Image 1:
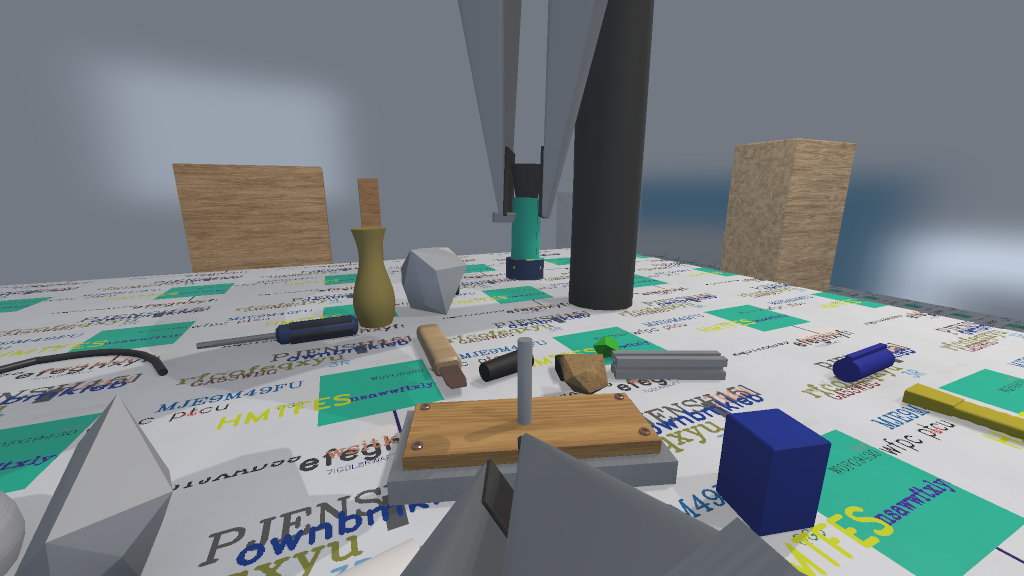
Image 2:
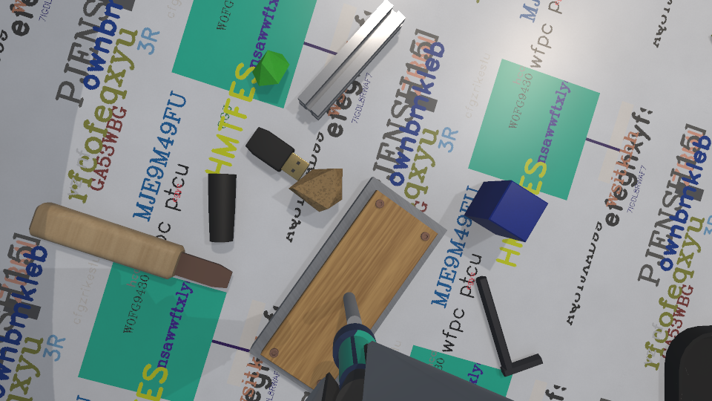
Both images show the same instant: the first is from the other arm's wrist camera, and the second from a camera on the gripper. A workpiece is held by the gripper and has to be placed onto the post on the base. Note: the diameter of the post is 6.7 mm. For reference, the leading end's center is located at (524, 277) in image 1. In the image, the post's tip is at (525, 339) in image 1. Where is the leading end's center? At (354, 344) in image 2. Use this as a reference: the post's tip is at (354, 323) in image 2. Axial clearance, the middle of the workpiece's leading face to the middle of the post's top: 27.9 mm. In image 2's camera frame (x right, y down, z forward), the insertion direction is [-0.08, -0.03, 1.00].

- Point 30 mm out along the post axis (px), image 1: (525, 274)
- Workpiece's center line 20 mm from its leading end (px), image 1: (525, 231)
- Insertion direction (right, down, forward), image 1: [0.00, 0.97, 0.23]
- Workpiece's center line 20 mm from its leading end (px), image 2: (357, 365)
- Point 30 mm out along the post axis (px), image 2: (360, 350)
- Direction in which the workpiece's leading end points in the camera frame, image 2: [-0.05, 0.03, 1.00]
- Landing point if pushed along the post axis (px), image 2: (350, 320)
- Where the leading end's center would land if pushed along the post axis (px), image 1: (524, 337)

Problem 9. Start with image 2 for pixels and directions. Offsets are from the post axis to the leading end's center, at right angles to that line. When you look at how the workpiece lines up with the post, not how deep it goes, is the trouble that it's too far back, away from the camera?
No

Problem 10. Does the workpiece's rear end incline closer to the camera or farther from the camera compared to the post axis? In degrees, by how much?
3° closer

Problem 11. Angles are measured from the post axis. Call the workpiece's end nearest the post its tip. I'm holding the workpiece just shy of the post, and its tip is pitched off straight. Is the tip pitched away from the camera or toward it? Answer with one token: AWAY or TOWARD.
AWAY

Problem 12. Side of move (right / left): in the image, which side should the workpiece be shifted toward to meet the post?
Right

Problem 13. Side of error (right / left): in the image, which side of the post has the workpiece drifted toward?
Left

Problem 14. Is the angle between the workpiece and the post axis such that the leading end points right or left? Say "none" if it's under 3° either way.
none

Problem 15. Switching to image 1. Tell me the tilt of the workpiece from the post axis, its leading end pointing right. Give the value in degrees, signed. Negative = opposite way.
-1
